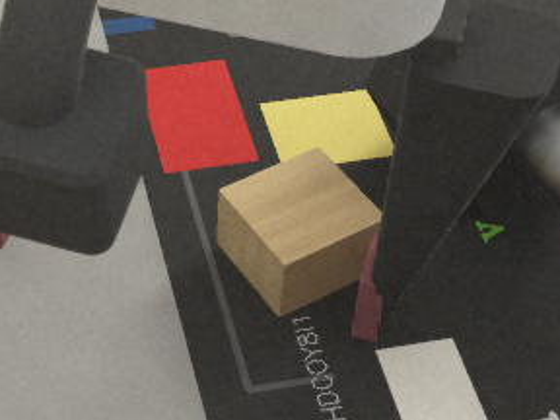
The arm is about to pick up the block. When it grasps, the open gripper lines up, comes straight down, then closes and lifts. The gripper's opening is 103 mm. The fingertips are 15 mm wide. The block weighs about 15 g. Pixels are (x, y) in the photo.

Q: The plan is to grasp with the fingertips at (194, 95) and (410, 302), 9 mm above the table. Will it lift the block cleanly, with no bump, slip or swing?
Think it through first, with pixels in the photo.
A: Way in: clear.
The fingers overlap it by 13 mm from their tips.
Width at the pads: 34 mm
Once gripped, the pads press on it head-on.
Weight: about 15 g
Center of mass: (299, 230), 12 mm horizontally from the middle of where it's gripped
The pads can hold that.
Answer: Yes
